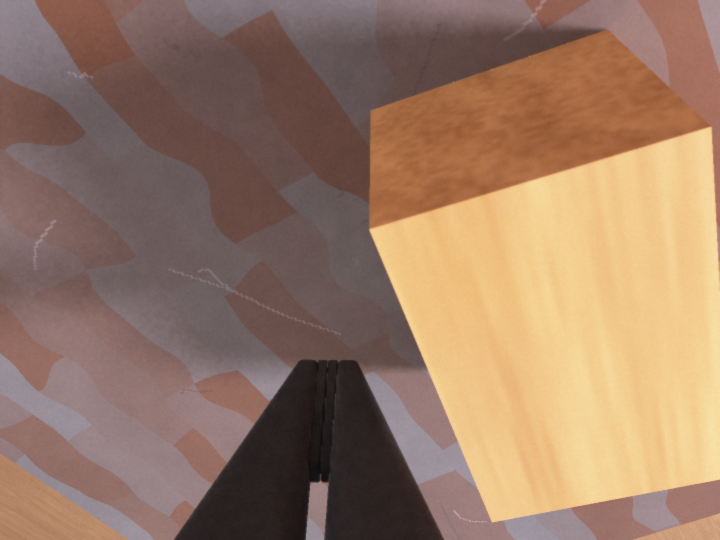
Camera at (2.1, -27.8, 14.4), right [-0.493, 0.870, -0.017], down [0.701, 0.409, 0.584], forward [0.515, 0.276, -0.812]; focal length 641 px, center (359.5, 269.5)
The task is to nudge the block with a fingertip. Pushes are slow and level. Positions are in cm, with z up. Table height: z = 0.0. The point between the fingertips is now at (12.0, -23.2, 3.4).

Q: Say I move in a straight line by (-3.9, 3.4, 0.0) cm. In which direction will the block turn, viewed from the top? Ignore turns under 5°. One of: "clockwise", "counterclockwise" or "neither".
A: neither

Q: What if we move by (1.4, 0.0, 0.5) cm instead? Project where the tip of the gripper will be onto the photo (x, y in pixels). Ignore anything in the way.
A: (300, 420)

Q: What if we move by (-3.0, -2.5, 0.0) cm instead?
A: (290, 232)
